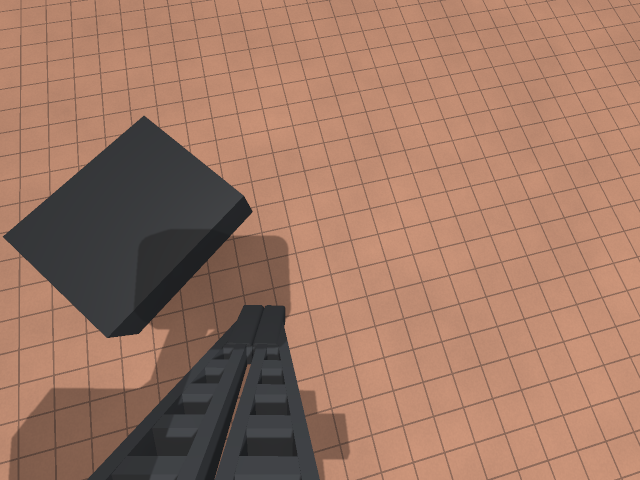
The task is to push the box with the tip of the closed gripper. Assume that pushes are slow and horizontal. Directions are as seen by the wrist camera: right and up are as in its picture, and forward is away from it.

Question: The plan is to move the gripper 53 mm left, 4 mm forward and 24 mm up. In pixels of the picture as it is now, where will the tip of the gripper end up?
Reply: (143, 253)

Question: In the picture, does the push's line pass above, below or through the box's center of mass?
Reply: Below it

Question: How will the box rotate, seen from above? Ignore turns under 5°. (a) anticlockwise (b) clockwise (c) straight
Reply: b

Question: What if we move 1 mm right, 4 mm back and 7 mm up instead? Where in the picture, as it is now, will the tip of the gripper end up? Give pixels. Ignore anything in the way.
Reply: (264, 298)

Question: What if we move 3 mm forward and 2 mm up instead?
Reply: (265, 307)
